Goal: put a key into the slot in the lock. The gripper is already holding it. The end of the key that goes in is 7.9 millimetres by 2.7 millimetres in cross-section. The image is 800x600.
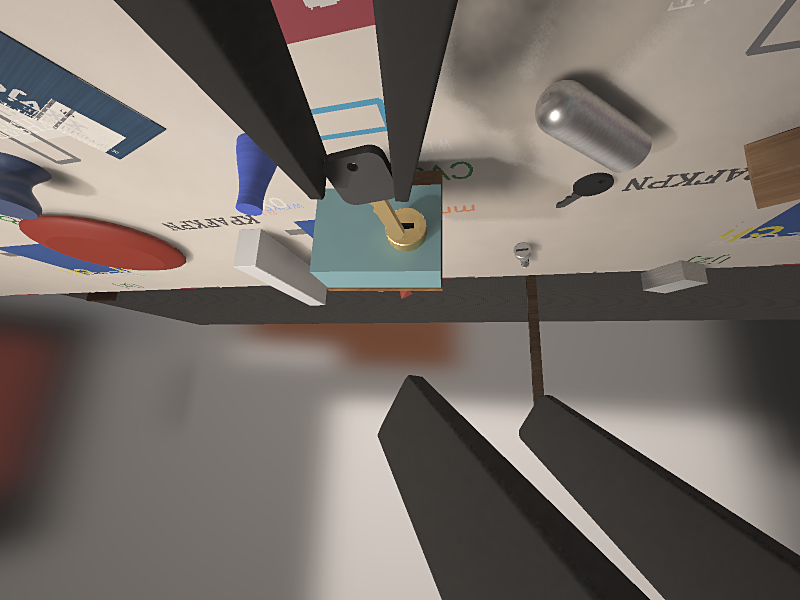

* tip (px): (398, 237)
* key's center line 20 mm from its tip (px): (381, 208)
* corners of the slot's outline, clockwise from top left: (396, 223), (414, 222), (413, 228), (396, 229)
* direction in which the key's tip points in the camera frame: [0.34, 0.43, 0.83]
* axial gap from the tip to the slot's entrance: 8.3 mm
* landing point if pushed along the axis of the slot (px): (400, 244)
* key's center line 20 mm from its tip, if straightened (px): (391, 216)
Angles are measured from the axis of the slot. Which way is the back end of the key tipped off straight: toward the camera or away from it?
The back end is tipped away from the camera.
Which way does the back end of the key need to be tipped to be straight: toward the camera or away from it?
The back end needs to be tipped toward the camera.
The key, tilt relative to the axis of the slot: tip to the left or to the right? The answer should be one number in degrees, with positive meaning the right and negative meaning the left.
10
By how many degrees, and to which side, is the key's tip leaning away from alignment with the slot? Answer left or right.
10 degrees, right
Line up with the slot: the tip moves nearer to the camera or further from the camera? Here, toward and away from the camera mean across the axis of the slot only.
further
